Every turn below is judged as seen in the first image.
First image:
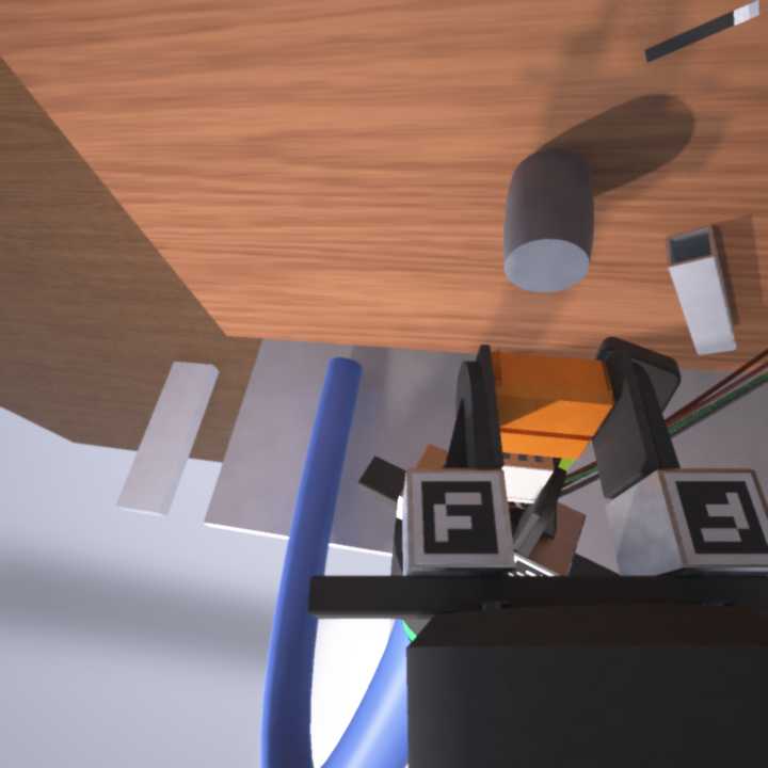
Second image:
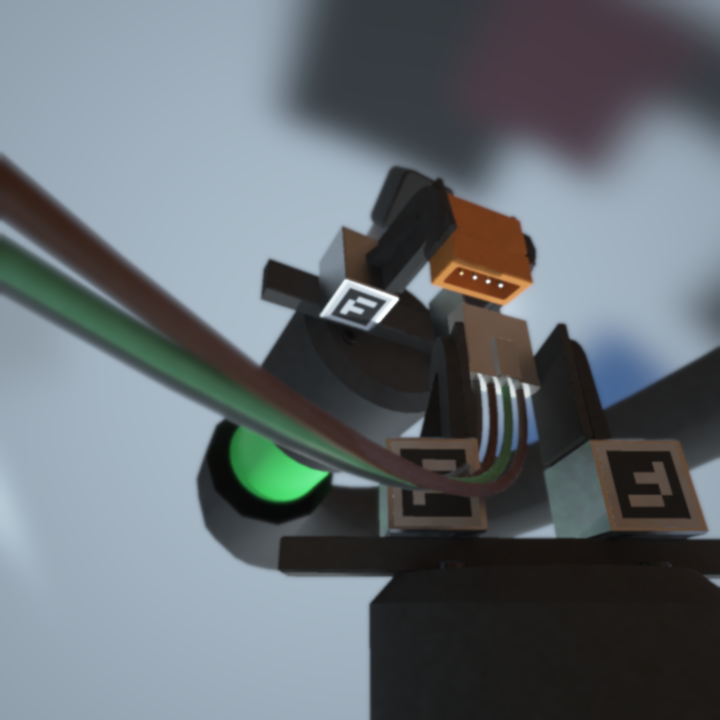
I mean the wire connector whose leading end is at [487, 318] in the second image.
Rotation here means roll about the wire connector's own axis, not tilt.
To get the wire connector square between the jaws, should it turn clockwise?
Yes
